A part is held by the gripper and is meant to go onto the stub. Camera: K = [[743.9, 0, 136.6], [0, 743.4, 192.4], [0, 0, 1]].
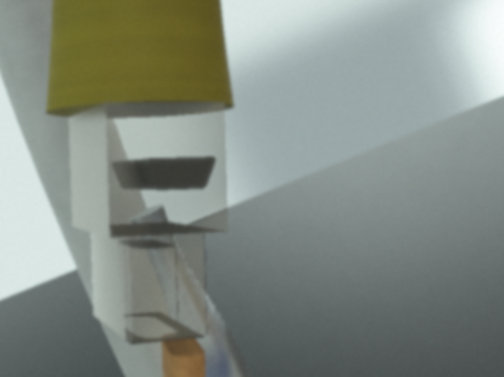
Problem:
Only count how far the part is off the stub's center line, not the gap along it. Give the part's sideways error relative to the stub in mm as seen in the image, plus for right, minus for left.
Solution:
-4 mm

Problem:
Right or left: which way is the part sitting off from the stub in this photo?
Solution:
left

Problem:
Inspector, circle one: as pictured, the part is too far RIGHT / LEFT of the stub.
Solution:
Left
